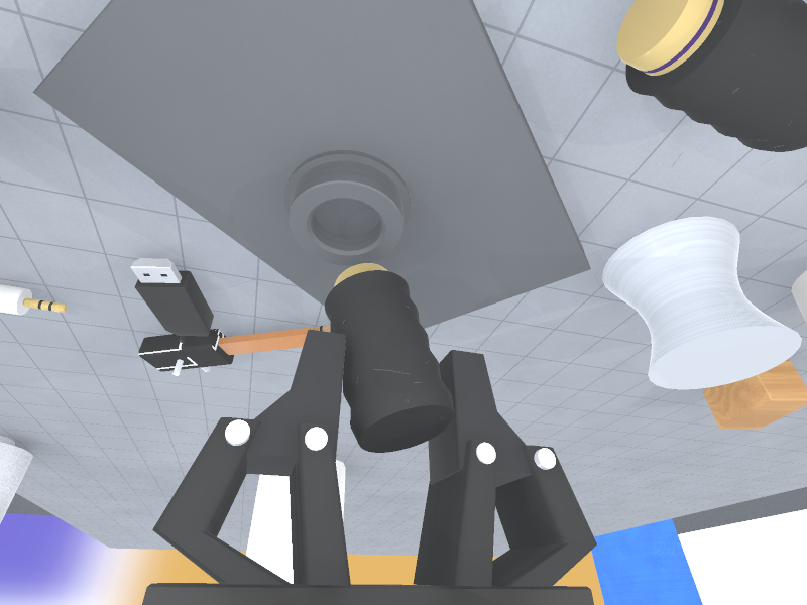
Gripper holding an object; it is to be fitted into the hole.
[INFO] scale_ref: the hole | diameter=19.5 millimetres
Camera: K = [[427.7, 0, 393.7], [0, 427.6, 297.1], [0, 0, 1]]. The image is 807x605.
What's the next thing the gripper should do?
Swing the object's rear end 15° to the left and 4° further from the camera, pivoting on its tip. Shift the object 0.005 m to the left and 0.018 m nearer to the camera. Then push it straight in.
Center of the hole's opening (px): (346, 228)
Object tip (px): (362, 283)
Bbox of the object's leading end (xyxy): [334, 263, 388, 301]
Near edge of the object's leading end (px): (363, 263)
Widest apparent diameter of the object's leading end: 55 px
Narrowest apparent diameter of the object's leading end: 36 px
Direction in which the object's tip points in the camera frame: [-0.27, -0.74, 0.62]
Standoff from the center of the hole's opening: 0.004 m
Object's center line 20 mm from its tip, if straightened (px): (359, 340)
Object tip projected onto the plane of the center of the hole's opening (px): (362, 273)
